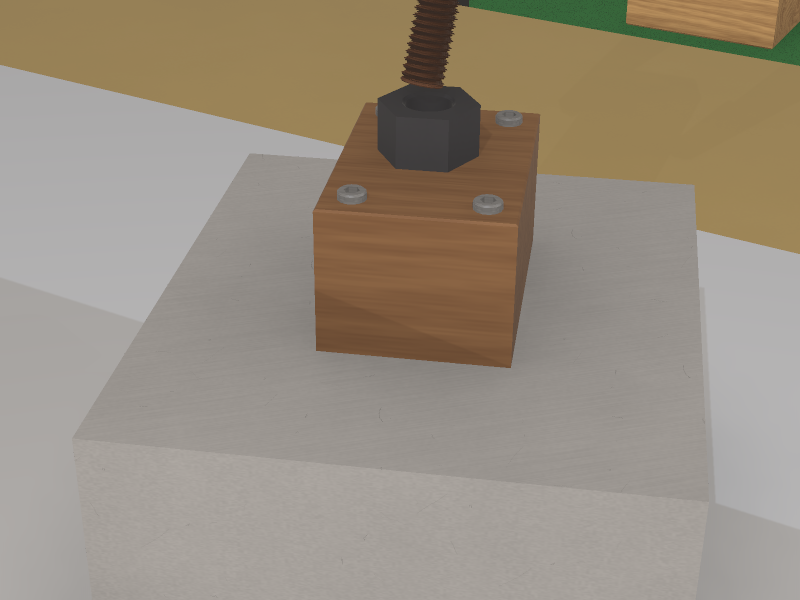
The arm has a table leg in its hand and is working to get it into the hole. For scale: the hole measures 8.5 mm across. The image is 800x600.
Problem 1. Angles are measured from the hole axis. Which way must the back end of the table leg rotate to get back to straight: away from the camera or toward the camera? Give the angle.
Toward the camera, 13°
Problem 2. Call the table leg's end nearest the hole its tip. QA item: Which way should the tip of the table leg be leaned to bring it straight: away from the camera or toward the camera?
The tip should be leaned 13° away from the camera.
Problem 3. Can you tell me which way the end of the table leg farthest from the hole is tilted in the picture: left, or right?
Right
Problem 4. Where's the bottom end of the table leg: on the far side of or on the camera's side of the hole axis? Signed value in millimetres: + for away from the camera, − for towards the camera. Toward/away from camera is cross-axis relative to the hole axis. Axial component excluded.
2.6
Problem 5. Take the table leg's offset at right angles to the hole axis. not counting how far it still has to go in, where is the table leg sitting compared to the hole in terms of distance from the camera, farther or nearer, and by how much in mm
farther, 2.6 mm
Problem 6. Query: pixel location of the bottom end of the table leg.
(421, 83)
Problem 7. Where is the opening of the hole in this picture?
(428, 101)
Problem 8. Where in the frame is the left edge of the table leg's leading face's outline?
(400, 79)
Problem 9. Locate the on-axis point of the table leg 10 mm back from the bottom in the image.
(433, 27)
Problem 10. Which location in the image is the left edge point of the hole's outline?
(404, 101)
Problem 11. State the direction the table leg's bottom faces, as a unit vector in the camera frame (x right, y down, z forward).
[-0.20, 0.94, 0.28]
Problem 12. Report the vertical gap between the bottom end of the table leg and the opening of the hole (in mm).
2.3 mm
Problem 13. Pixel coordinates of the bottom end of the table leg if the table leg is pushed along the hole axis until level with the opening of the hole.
(421, 95)
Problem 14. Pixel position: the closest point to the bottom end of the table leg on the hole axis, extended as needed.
(429, 89)
